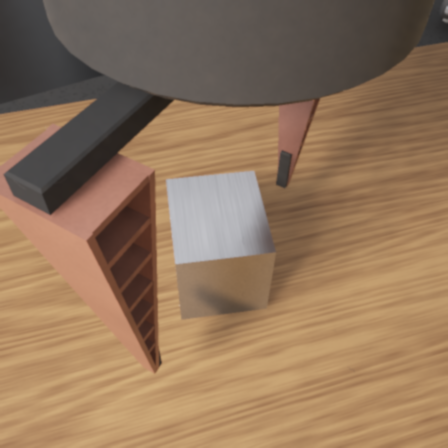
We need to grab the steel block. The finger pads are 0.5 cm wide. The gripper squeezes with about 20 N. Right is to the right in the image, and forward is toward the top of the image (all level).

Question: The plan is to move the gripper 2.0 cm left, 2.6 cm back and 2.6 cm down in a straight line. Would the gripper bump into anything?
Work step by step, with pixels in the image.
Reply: Path of the gripper's tip: (226, 262) to (176, 352)
Height above the table: 2.4 cm to -0.2 cm
After 2.1 cm, a finger hits the steel block at (254, 174).
Answer: Yes.
